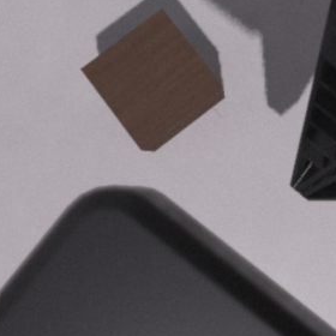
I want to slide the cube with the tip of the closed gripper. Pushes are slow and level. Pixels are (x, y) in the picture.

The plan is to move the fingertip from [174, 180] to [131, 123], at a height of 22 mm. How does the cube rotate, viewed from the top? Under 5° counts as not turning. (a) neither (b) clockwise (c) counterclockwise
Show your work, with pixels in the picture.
In the picture, it goes mostly up.
The center of mass is at [158, 84].
The push's line passes left of the center of mass.
Pushing up, left of the center of mass, turns it clockwise.
Answer: b
